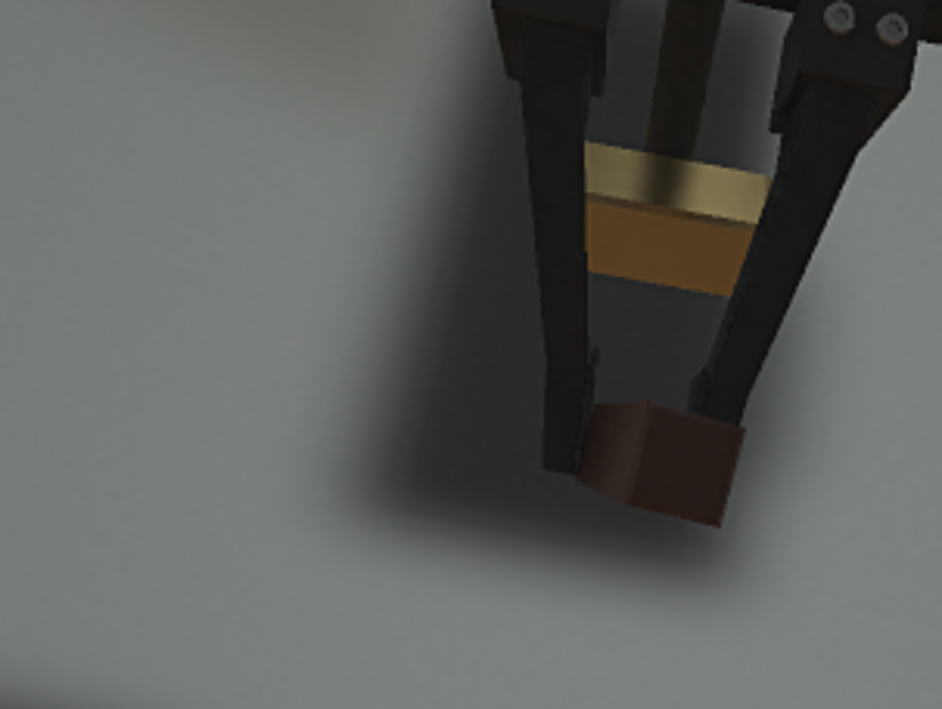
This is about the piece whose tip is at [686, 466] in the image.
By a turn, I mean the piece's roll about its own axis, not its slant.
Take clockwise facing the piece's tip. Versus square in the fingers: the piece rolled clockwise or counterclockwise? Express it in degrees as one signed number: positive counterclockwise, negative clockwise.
-5

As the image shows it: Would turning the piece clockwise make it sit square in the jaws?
no

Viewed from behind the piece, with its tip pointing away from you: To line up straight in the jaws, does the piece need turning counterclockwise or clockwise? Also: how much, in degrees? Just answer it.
5 degrees clockwise

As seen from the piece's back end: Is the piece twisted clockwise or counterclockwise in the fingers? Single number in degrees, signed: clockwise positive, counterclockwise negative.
-5
